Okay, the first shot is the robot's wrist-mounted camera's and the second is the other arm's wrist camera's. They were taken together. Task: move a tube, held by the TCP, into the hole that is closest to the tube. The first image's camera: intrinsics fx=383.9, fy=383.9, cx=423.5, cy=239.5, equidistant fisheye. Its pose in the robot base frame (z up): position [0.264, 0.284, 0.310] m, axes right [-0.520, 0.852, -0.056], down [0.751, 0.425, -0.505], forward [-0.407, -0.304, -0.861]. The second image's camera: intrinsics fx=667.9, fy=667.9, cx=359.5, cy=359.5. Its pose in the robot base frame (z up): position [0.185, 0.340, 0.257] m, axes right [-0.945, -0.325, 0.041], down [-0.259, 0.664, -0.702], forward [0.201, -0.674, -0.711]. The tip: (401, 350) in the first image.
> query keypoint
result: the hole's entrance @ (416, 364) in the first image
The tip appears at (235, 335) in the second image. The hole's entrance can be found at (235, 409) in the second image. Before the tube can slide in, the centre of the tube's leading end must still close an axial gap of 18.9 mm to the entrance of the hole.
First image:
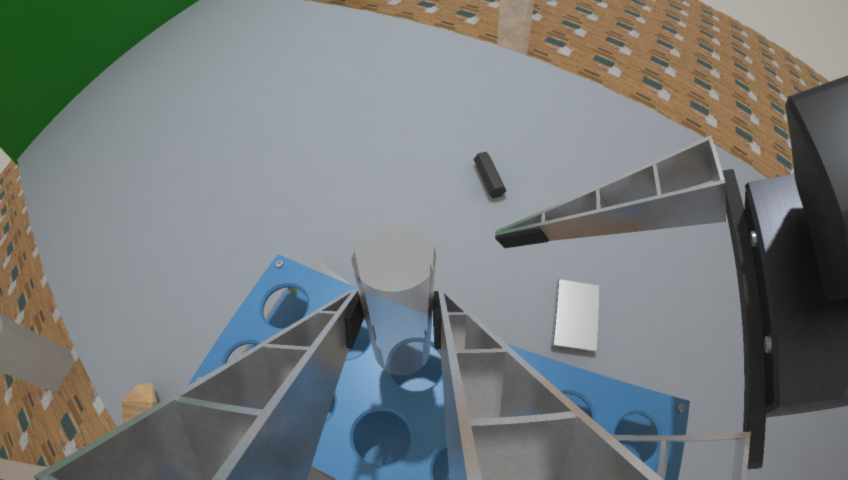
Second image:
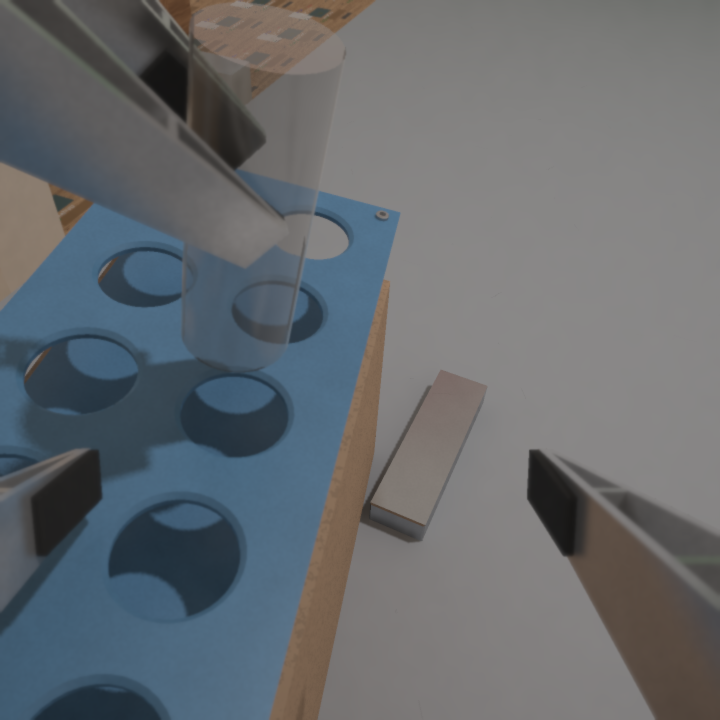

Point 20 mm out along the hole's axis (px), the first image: (415, 348)
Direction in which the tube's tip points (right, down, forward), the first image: [-0.01, 0.64, 0.77]
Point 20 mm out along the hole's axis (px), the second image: (239, 350)
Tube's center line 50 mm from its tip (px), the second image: (260, 120)
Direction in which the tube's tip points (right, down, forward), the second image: [-0.21, 0.66, 0.72]
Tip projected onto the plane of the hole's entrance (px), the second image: (231, 391)
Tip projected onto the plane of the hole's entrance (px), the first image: (404, 365)
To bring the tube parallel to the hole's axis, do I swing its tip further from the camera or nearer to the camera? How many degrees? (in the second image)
Nearer, 0.5°
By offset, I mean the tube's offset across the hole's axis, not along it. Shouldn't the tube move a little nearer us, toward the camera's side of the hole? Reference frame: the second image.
Yes
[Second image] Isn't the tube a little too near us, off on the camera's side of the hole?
No
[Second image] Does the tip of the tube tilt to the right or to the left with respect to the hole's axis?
Left
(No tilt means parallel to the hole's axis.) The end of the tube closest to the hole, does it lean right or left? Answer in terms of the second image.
It leans left.
